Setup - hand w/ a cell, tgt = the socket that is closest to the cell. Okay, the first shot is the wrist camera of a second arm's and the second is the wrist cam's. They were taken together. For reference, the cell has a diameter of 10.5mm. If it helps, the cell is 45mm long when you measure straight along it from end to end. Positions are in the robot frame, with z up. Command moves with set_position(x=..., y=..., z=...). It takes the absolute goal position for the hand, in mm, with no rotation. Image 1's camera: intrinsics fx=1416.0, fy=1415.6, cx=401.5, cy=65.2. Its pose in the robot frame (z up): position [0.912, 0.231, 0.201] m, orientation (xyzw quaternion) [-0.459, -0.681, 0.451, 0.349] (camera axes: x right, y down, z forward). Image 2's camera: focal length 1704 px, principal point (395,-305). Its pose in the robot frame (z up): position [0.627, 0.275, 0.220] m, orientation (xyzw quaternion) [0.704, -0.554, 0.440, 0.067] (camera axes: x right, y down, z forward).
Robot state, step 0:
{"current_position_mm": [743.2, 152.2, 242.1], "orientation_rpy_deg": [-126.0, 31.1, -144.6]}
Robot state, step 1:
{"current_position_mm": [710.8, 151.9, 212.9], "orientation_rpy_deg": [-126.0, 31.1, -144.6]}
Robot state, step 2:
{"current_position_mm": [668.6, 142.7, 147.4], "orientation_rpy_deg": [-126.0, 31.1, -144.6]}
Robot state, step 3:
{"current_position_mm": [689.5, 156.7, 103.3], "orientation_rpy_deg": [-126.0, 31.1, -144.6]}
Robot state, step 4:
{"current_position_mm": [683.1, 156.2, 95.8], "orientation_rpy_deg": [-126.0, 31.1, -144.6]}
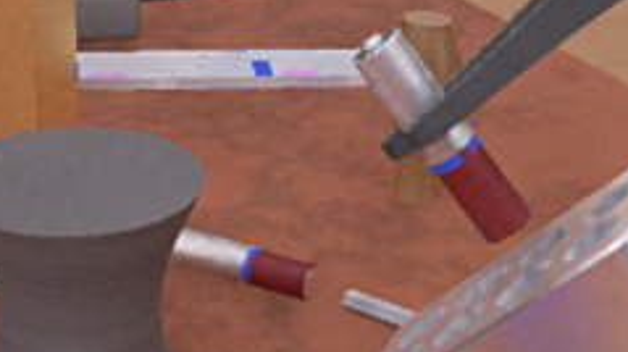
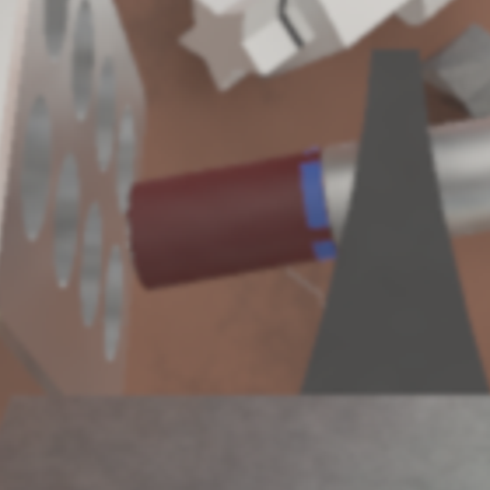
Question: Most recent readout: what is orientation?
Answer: [-126.0, 31.1, -144.6]
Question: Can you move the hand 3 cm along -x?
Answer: set_position(x=653.1, y=156.2, z=95.8)
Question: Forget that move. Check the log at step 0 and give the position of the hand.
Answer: [743.2, 152.2, 242.1]
